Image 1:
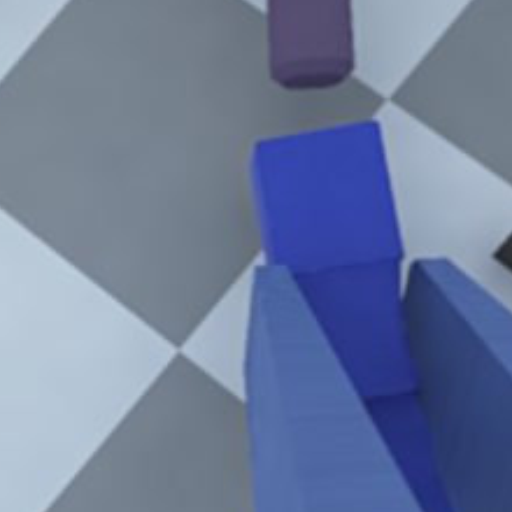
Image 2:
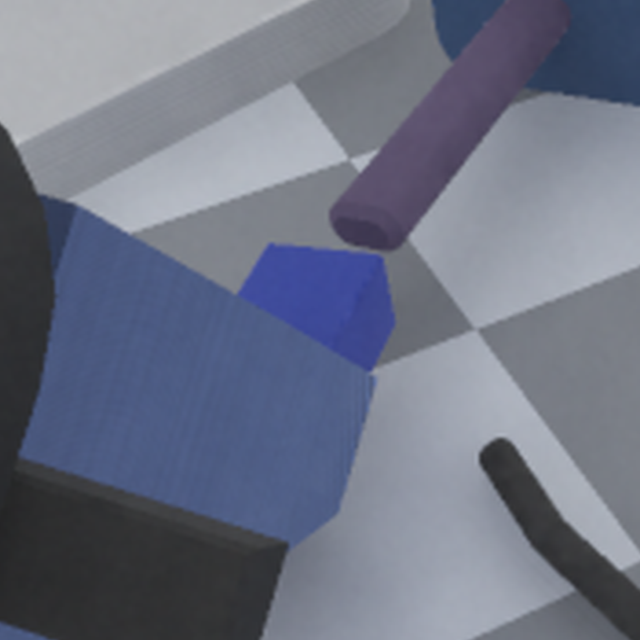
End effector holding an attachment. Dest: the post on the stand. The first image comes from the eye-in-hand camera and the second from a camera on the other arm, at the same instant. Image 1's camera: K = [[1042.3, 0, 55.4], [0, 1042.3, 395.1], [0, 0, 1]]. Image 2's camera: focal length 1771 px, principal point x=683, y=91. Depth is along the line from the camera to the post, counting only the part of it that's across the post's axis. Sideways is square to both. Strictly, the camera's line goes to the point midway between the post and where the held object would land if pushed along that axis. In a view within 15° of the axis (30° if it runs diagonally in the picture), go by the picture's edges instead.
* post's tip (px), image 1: x=312, y=81
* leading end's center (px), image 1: x=311, y=145
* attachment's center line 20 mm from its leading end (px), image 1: x=336, y=284
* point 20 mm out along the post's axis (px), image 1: x=319, y=220
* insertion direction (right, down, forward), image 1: [-0.01, -0.99, 0.14]
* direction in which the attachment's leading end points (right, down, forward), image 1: [-0.14, -0.98, 0.12]
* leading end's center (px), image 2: x=332, y=284
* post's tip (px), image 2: x=360, y=233
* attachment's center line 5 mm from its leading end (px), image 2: x=318, y=308
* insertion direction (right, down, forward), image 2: [0.33, -0.52, 0.79]
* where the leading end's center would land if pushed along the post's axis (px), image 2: x=361, y=247
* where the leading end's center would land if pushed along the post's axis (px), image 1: x=308, y=89
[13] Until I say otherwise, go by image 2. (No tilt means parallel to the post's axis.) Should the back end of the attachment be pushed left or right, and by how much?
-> Left, 7°
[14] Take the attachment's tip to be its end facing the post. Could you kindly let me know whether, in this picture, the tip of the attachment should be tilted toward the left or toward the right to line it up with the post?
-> The tip should be tilted toward the right.
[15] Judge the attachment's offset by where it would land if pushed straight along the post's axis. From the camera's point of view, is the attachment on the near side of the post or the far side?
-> The far side.
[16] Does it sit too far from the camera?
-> Yes.
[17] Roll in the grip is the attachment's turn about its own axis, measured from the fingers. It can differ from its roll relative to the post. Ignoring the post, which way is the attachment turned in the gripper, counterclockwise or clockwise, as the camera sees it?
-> It's turned counterclockwise in the gripper.
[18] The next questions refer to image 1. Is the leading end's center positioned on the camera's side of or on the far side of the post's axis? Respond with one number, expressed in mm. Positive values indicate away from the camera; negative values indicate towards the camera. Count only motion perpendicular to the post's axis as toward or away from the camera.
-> 2.5
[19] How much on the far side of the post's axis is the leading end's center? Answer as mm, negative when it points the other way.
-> 2.5
